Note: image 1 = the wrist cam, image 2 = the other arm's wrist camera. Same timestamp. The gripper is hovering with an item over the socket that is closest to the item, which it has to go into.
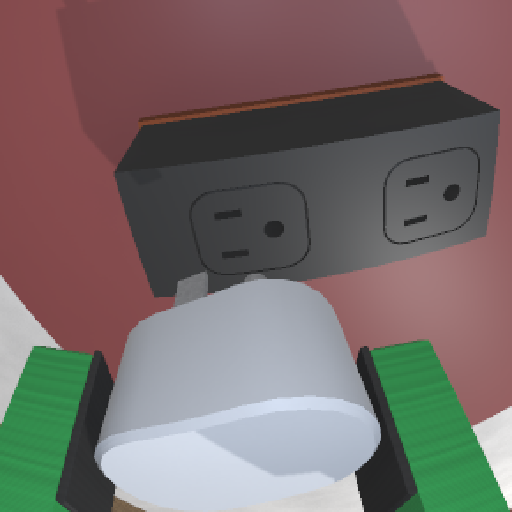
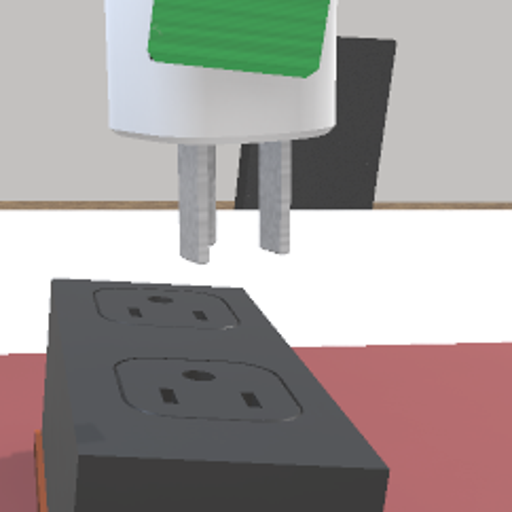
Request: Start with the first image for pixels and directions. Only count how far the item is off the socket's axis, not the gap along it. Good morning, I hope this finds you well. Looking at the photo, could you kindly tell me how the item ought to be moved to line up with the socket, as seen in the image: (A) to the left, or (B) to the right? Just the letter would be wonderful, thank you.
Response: B

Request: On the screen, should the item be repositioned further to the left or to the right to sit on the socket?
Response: It should be repositioned further to the right.

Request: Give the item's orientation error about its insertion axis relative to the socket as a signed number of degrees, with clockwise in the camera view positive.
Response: -17°

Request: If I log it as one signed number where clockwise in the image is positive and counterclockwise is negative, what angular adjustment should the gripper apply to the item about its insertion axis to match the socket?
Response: 17°

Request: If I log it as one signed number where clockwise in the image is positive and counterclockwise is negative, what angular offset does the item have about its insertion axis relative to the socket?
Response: -17°

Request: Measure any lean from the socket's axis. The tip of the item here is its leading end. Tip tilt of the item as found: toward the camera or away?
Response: As found, the tip is tilted 7° away from the camera.
